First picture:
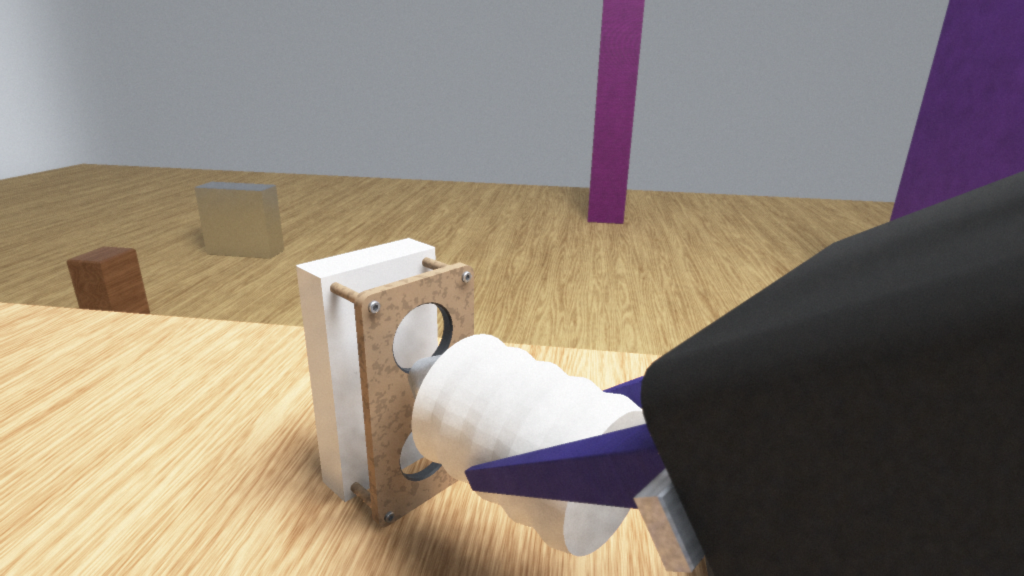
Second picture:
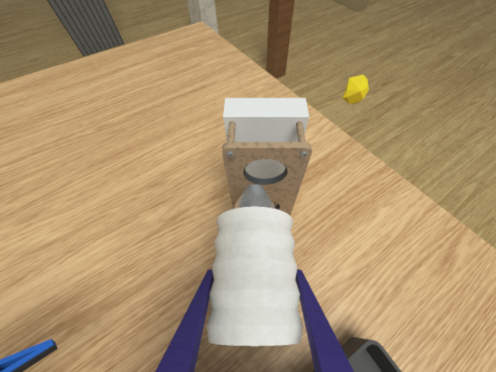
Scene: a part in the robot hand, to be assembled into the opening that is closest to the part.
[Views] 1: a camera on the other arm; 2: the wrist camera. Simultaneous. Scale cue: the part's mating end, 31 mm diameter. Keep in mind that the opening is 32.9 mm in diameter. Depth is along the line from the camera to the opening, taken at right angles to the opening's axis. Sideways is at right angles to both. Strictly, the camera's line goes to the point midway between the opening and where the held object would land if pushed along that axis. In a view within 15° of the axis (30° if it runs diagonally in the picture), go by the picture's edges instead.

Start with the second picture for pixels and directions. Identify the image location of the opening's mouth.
x=265, y=173
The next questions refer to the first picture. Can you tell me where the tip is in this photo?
x=421, y=373
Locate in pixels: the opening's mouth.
x=424, y=338
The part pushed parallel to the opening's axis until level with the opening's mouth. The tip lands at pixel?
x=410, y=367
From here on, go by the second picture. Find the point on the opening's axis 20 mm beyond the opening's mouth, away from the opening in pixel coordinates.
x=266, y=195
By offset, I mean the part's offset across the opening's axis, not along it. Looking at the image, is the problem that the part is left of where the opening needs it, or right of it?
It's left of it.
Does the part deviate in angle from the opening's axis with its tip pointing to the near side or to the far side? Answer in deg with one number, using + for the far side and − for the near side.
0
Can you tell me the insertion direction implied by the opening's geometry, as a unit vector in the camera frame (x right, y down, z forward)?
[0.00, -0.86, 0.52]
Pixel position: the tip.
x=254, y=189
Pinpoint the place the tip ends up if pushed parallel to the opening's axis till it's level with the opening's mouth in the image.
x=254, y=180
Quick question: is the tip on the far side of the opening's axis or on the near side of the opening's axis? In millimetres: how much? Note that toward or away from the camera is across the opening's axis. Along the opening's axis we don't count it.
11 mm to the far side
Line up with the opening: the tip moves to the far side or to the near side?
Near side
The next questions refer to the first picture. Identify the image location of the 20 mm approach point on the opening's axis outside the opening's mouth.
x=453, y=353
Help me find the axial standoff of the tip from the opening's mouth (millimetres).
8
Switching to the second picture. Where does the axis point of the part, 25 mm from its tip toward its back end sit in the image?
x=254, y=217
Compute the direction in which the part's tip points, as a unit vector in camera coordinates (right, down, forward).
[0.00, -0.86, 0.52]
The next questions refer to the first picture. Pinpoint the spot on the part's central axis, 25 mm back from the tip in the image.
x=458, y=394
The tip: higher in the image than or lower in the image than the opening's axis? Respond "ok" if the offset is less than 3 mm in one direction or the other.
Lower
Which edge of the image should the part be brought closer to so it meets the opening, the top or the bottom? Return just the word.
top
